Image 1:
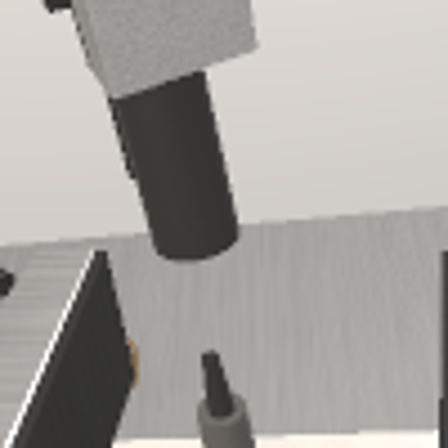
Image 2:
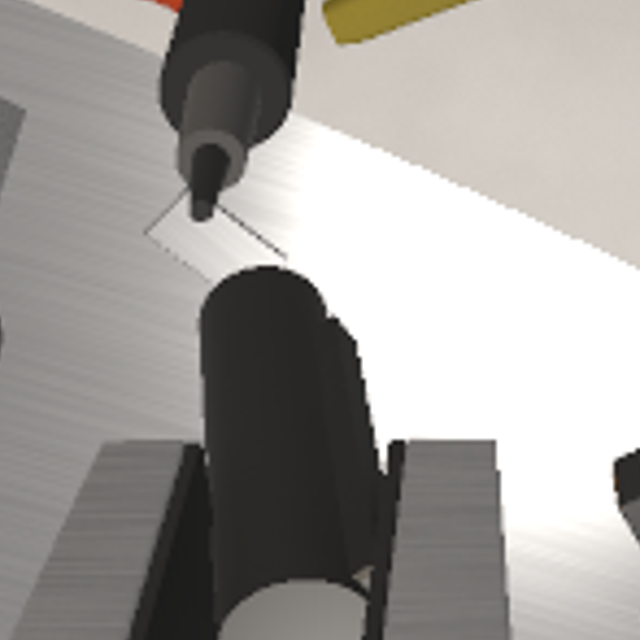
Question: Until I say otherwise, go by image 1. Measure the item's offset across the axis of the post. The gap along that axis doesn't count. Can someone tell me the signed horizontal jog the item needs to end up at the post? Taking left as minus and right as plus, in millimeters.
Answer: -1.7 mm
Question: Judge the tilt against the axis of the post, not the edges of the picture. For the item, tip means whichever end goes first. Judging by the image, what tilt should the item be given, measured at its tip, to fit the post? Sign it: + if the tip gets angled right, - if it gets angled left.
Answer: -2°
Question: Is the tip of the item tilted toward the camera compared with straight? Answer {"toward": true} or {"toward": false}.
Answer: {"toward": true}
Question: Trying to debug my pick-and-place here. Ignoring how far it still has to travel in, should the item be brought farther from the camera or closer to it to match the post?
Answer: Closer
